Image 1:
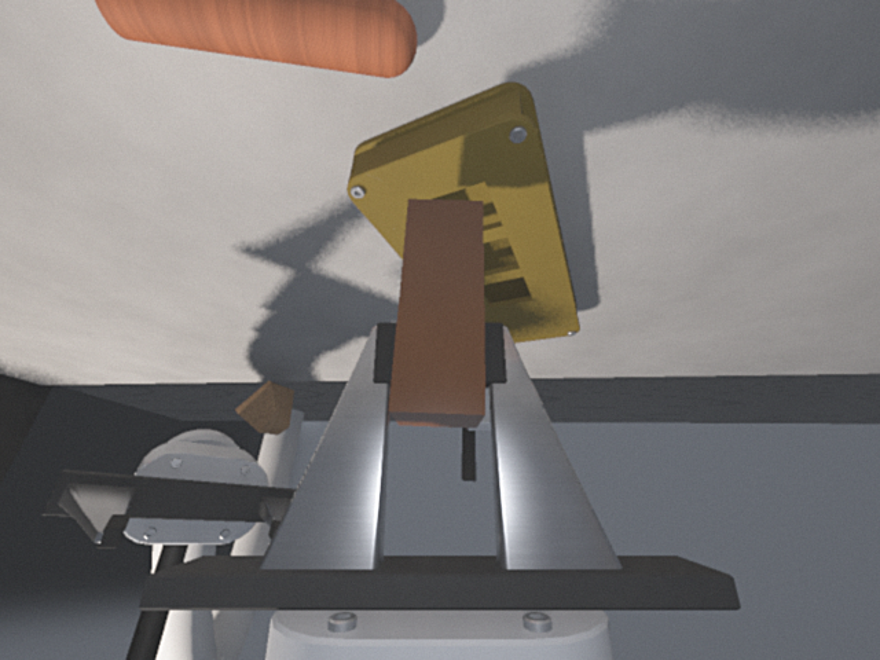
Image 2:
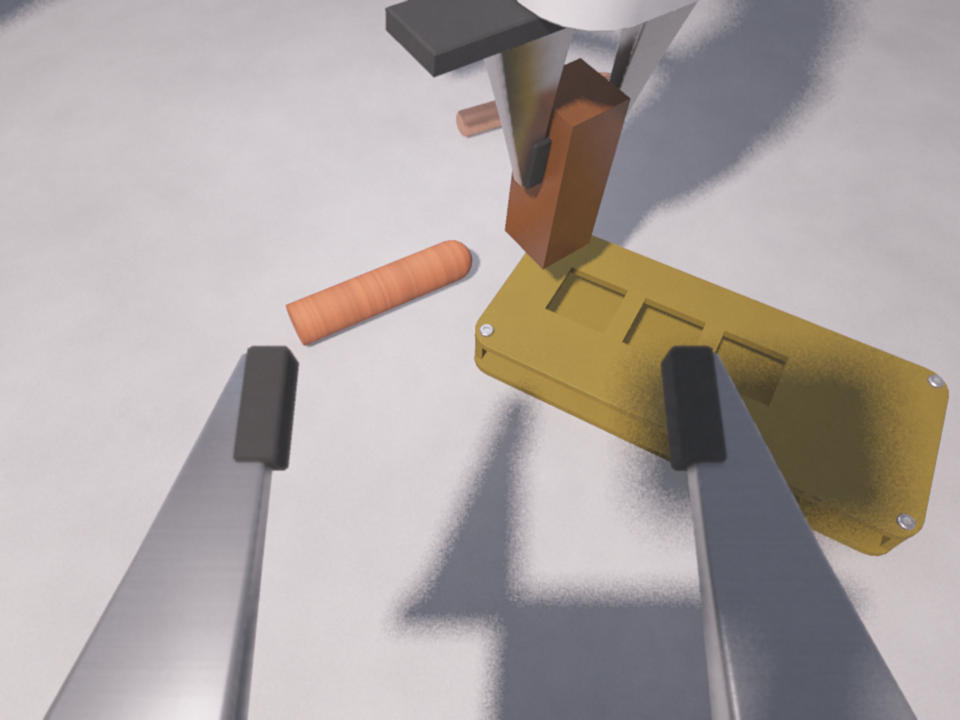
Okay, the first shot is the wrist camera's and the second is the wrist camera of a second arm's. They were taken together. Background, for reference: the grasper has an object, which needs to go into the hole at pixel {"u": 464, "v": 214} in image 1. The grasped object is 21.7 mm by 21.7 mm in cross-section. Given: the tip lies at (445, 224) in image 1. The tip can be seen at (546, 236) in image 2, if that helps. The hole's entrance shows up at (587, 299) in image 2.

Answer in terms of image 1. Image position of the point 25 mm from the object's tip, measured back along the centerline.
(442, 294)

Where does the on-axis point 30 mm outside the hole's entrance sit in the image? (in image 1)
(464, 278)

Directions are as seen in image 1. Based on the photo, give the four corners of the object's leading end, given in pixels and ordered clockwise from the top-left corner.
(408, 198), (483, 200), (476, 246), (413, 244)

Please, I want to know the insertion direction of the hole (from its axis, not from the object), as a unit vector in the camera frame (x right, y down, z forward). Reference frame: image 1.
[0.04, -0.90, 0.44]

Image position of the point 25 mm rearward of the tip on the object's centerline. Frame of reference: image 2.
(557, 185)

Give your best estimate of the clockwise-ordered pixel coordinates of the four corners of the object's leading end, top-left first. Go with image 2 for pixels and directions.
(504, 230), (550, 205), (589, 243), (542, 269)

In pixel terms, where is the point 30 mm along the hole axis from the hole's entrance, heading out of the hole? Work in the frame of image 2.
(600, 243)

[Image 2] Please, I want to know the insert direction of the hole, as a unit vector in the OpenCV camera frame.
[-0.02, 0.56, 0.83]

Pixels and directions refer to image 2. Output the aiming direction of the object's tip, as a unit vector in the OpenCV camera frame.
[-0.06, 0.52, 0.85]

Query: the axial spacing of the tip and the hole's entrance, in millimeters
22 mm

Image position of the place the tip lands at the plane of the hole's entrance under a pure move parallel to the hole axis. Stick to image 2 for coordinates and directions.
(541, 278)

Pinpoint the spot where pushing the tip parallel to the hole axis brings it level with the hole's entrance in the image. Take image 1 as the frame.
(447, 174)

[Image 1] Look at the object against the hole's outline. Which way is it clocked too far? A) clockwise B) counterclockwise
A

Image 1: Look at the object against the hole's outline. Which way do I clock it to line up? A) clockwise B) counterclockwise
B

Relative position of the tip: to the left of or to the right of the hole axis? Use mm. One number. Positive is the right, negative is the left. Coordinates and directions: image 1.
-7

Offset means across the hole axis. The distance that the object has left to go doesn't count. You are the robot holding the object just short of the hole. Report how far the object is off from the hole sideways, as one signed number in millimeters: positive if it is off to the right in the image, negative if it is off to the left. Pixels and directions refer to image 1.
-7 mm

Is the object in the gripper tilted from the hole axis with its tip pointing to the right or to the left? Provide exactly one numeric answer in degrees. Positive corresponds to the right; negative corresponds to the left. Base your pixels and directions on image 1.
0

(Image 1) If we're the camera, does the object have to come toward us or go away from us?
away from us

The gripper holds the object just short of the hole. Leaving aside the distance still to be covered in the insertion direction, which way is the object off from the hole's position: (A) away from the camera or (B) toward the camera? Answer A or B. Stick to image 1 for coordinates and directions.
B

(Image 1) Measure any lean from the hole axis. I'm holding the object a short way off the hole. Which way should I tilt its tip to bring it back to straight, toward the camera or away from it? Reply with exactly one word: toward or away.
away

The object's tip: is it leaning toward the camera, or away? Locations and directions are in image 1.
toward
